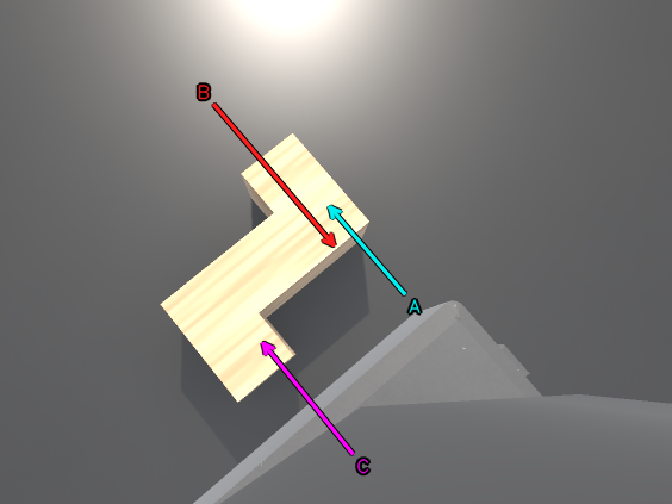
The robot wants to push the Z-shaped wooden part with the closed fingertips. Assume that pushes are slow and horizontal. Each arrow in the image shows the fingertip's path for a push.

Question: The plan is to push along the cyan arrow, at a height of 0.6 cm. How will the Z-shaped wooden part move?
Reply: It slides, and turns counterclockwise by about 30° (seen from above).
